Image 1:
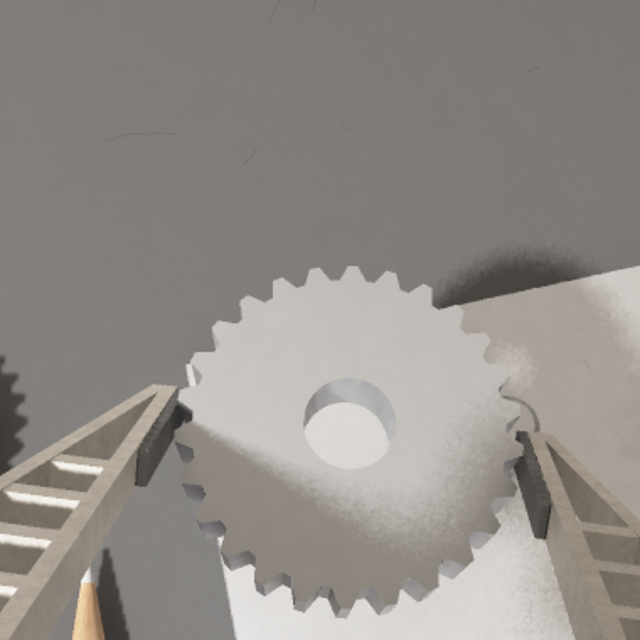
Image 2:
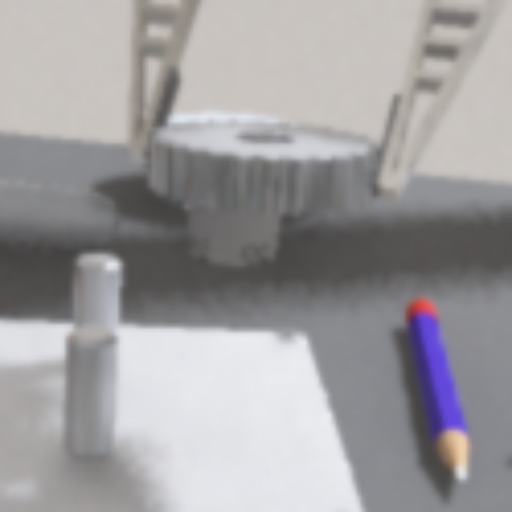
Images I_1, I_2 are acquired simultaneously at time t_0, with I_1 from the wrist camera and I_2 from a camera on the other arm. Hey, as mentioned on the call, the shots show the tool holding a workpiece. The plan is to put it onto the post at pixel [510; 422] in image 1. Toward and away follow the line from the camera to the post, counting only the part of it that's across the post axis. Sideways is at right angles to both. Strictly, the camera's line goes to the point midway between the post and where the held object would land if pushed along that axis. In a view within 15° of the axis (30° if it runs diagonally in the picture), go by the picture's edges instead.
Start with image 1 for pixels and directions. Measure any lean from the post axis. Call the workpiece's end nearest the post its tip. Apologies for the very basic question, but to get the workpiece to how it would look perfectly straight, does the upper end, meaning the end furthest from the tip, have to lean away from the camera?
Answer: Yes

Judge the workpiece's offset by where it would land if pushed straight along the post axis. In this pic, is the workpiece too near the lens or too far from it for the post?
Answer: Too near

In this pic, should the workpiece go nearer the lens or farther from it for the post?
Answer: Farther

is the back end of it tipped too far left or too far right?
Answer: right

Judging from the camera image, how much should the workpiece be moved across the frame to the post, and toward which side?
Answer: 26 mm toward the right

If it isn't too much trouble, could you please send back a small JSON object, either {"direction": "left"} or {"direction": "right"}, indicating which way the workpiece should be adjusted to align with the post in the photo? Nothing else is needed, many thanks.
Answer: {"direction": "right"}

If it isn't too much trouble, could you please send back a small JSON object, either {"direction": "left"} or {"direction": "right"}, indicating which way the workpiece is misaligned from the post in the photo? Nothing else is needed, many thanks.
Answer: {"direction": "left"}
